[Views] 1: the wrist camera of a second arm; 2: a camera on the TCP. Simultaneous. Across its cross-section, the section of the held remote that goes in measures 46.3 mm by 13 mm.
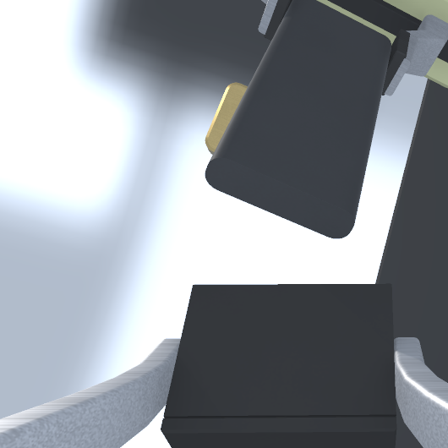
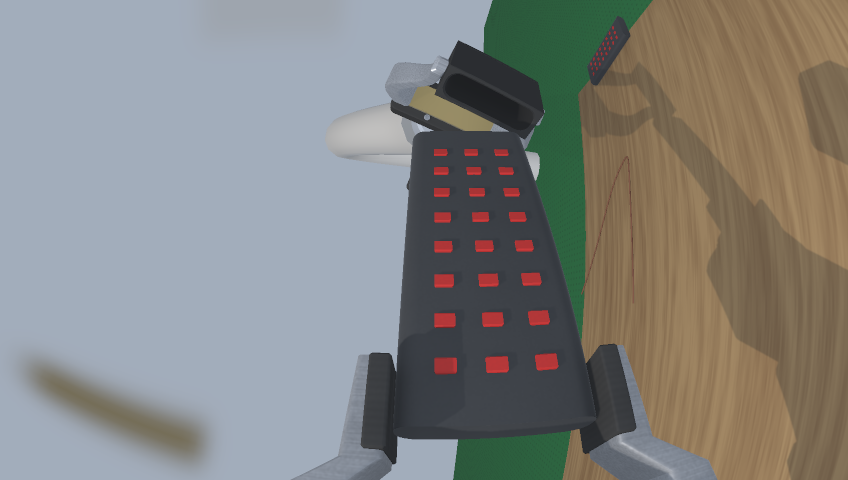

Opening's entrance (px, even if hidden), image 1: (295, 303)
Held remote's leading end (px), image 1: (281, 200)
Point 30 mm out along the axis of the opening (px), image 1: (303, 222)
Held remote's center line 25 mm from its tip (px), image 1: (298, 151)
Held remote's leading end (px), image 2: (467, 144)
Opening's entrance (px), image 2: (490, 103)
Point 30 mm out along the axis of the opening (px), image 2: (487, 135)
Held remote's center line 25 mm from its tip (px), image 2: (472, 179)
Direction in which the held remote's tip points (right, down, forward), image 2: [0.02, -0.73, 0.69]
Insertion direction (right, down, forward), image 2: [0.17, -0.74, 0.65]
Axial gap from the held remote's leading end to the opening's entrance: 32.3 mm
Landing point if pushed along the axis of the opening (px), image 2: (472, 109)
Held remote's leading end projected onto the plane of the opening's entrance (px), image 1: (270, 288)

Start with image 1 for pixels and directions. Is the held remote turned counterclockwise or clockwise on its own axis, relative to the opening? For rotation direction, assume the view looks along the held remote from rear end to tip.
Counterclockwise

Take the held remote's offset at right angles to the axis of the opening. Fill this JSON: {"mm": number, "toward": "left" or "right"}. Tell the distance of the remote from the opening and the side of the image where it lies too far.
{"mm": 7.2, "toward": "left"}

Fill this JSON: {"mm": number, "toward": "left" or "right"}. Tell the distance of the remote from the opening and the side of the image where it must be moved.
{"mm": 7.2, "toward": "right"}

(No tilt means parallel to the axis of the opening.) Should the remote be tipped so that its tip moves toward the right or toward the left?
Its tip should move toward the right.

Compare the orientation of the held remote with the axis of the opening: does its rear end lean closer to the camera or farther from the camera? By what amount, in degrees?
4° farther

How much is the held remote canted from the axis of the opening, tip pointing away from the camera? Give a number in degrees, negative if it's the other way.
-4

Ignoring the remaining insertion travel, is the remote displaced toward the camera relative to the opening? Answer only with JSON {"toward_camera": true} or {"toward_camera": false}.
{"toward_camera": true}

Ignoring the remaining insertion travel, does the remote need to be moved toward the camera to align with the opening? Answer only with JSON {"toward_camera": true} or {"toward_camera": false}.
{"toward_camera": false}
